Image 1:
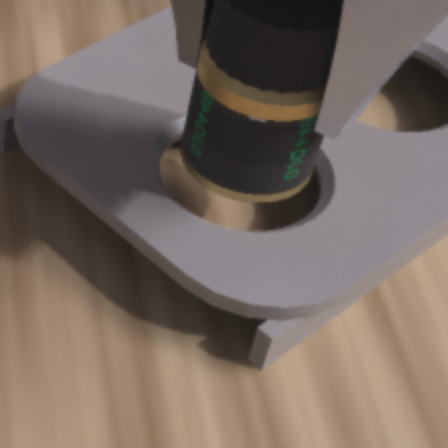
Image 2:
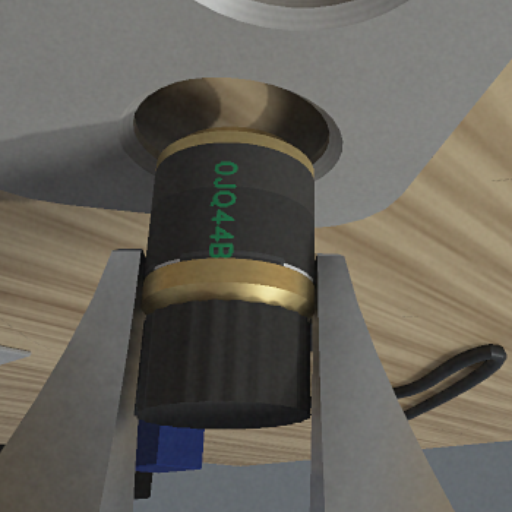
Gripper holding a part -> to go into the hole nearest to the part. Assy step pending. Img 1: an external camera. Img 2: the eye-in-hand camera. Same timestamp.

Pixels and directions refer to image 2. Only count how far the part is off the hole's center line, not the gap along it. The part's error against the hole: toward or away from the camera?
Away
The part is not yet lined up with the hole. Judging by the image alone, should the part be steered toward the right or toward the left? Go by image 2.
Toward the left
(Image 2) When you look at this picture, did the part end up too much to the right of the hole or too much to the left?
right
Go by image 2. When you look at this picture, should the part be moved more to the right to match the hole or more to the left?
left
